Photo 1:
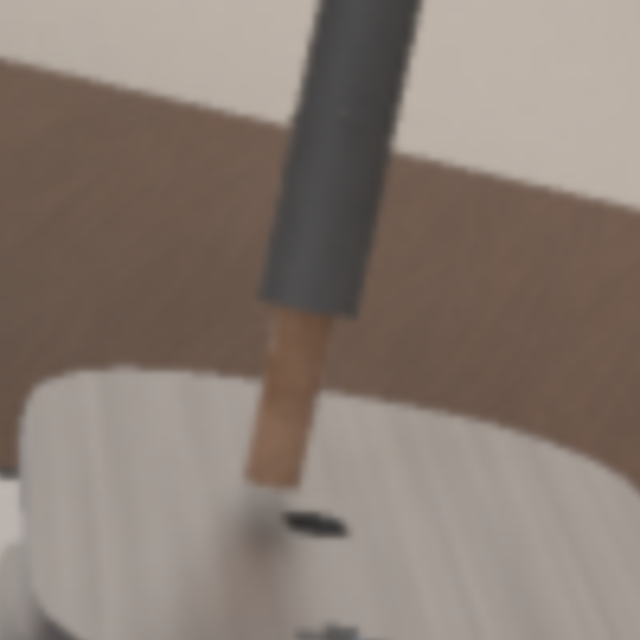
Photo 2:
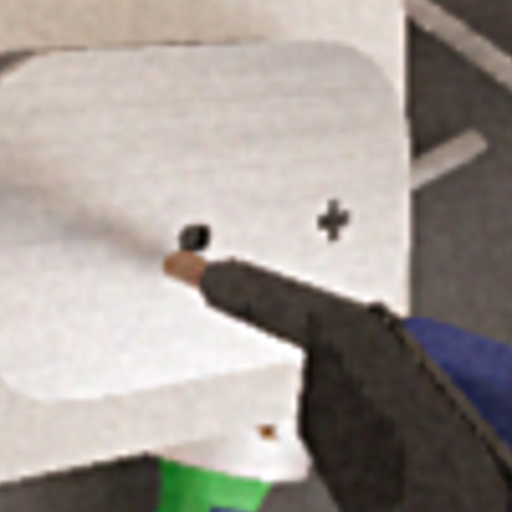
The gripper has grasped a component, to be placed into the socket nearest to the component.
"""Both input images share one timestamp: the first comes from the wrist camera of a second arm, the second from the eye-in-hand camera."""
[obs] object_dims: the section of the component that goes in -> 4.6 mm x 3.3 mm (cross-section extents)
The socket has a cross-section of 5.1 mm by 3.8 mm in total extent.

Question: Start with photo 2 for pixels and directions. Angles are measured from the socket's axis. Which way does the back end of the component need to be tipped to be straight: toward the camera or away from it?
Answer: The back end needs to be tipped away from the camera.
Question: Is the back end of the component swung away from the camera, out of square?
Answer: No
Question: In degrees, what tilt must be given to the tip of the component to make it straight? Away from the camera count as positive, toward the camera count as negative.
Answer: -9°
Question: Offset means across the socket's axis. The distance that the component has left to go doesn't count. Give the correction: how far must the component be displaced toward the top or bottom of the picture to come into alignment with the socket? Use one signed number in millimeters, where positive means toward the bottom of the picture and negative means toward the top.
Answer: -3.6 mm
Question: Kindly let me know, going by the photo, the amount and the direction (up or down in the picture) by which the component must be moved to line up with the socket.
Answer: Up, 3.6 mm
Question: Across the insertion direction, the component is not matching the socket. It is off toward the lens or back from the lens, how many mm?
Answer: Toward the lens, 2.1 mm.
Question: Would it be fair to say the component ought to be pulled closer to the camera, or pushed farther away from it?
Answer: pushed
